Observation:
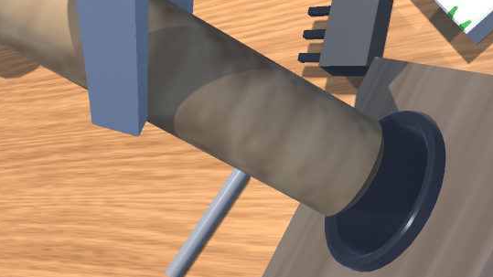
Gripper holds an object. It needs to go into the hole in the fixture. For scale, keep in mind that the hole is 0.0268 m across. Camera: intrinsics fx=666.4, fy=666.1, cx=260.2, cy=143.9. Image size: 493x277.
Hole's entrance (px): (373, 185)
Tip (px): (357, 172)
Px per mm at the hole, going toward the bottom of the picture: 5.2
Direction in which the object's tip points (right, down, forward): [0.86, 0.47, 0.22]
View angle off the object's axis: 69°
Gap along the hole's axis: 2 mm
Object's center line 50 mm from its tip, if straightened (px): (123, 54)
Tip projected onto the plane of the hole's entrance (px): (367, 177)
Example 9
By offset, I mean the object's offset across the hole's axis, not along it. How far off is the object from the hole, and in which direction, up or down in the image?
1 mm up
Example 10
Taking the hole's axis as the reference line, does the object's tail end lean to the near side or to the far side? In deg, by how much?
Far side, 8°
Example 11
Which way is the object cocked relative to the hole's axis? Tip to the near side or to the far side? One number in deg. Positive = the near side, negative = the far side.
+8
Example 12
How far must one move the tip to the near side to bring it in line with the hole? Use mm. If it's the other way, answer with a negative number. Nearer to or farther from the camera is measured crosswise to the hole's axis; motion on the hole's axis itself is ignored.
+4
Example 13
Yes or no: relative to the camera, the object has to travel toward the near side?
Yes
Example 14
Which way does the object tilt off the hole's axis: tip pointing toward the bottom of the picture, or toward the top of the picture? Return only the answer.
Down
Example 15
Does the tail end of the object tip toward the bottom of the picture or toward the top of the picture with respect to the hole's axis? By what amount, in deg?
Up, 2°
